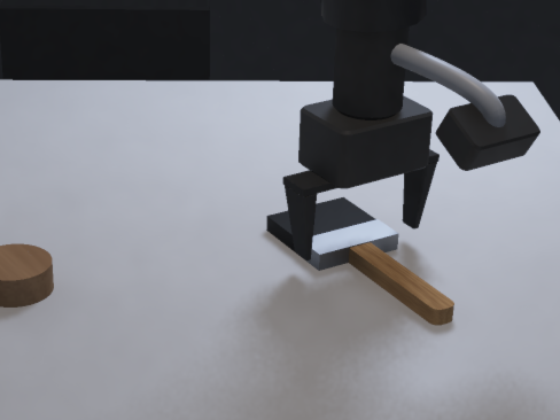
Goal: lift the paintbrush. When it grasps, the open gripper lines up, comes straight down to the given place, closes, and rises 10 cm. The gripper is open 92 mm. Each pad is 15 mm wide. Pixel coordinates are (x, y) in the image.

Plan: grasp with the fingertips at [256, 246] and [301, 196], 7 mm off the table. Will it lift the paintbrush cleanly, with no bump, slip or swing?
No.
